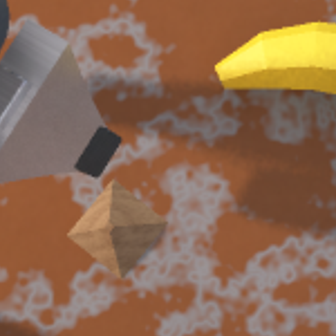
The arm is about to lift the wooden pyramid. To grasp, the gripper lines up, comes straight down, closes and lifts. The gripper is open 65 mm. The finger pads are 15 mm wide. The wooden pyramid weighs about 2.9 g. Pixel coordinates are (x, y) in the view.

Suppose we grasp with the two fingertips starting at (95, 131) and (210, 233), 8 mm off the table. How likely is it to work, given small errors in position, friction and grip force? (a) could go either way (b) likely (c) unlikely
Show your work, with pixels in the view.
Way in: clear.
Between the pads: nothing. They close 9 mm to the side of it.
Answer: c
